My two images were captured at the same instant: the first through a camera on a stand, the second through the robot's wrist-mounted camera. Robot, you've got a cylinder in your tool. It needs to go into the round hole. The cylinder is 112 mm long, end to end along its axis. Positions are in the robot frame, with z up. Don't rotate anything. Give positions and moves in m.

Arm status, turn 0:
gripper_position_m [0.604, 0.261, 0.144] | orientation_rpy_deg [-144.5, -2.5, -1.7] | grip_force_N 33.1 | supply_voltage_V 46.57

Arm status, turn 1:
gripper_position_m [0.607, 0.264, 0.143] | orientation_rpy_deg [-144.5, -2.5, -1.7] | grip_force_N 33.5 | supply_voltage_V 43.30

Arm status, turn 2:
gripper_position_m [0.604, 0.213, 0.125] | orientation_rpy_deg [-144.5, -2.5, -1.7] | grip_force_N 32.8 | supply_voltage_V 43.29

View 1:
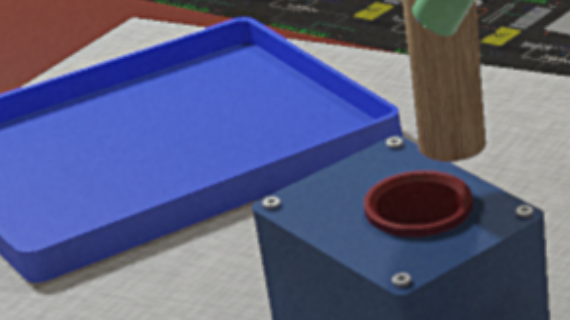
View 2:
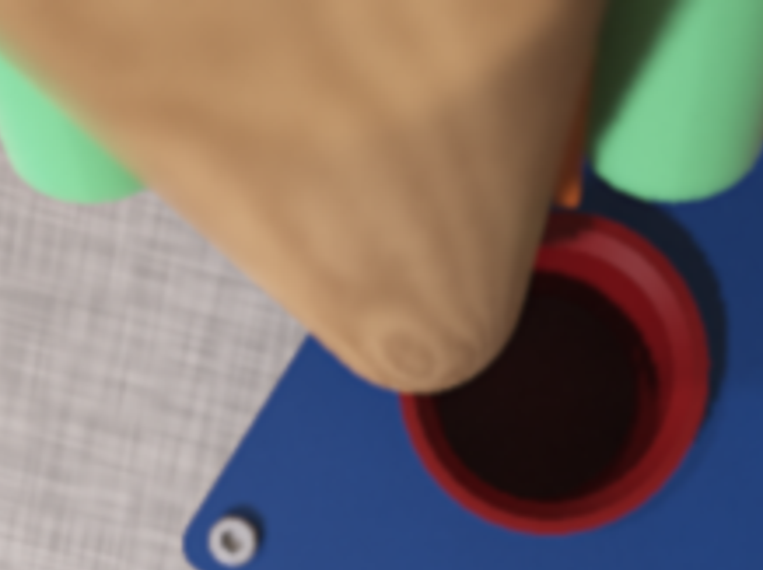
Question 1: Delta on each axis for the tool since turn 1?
[-0.003, -0.051, -0.018]
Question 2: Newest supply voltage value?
43.29 V
